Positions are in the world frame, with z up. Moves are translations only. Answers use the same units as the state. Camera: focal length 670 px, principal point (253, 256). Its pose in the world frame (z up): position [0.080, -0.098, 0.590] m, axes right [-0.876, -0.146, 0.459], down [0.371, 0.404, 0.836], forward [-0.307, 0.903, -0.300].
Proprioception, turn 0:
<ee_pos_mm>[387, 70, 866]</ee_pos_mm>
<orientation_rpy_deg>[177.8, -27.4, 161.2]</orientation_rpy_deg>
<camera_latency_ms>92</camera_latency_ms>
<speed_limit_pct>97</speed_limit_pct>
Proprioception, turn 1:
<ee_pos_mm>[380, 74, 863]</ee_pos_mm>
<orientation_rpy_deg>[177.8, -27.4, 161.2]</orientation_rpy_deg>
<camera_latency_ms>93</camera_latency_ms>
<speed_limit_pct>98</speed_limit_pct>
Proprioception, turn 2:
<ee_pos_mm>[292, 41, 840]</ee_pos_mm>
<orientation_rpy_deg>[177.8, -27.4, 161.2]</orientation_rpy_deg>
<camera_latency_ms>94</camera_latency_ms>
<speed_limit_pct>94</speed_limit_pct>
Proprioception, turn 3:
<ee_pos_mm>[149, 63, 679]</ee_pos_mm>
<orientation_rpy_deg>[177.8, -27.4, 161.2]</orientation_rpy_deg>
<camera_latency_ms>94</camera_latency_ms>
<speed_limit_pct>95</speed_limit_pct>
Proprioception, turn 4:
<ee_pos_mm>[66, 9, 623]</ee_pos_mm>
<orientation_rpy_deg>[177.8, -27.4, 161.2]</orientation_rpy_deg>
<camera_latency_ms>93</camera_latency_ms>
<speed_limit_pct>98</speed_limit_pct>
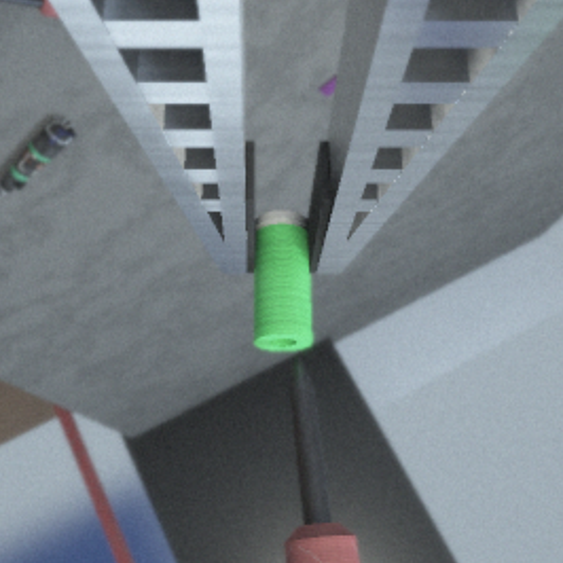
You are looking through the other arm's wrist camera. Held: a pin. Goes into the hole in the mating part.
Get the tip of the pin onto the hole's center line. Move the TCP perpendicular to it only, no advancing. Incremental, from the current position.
[2, -2, -1]

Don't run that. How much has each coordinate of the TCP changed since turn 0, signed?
[-321, -61, -243]
